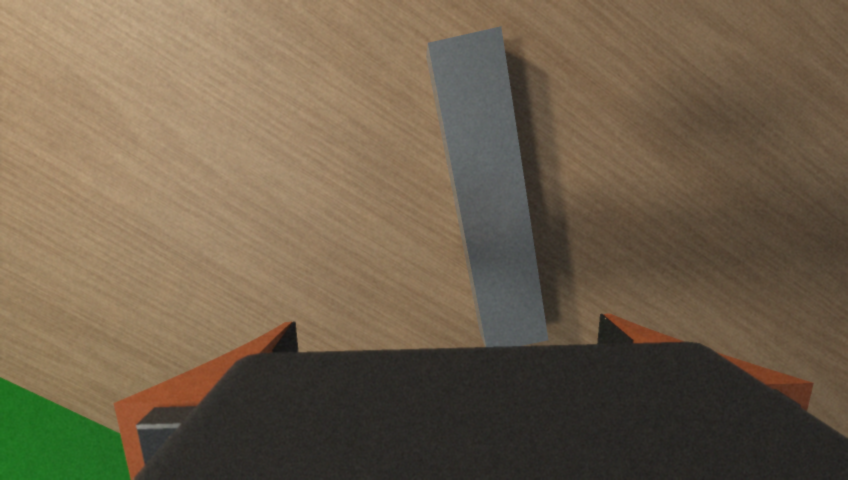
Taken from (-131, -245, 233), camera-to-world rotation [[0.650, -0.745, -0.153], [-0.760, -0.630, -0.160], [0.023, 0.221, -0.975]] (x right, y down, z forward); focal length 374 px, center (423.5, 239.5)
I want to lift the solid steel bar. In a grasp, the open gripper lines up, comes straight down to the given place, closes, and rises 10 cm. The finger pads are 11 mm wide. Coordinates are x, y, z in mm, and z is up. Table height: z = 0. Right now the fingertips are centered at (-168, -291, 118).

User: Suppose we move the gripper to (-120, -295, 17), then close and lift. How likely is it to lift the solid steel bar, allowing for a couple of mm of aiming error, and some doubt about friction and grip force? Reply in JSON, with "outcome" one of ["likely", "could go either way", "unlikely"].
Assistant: {"outcome": "could go either way"}

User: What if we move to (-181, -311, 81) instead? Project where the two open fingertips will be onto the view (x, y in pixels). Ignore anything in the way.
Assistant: (343, 344) and (569, 338)

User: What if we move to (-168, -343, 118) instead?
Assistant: (417, 423) and (698, 415)

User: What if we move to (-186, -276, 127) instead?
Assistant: (215, 364) and (539, 355)

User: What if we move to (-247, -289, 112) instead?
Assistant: (175, 472) and (440, 464)

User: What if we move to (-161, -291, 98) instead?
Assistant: (325, 298) and (587, 291)

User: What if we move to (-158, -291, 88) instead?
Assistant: (335, 283) and (581, 277)

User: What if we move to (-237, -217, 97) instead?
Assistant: (51, 323) and (314, 317)
